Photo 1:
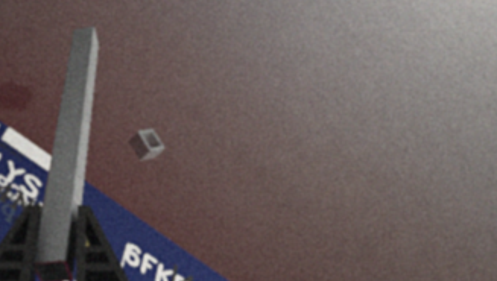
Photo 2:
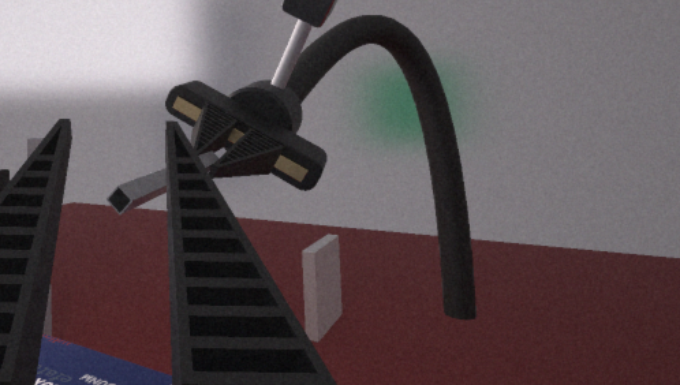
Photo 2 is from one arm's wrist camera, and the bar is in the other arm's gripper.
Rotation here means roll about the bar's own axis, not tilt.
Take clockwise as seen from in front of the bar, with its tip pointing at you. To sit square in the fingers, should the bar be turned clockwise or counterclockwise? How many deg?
13° counterclockwise
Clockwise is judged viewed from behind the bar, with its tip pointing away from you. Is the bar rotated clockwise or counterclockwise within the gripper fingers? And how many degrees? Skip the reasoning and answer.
13° counterclockwise
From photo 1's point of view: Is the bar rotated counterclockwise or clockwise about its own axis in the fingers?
Counterclockwise
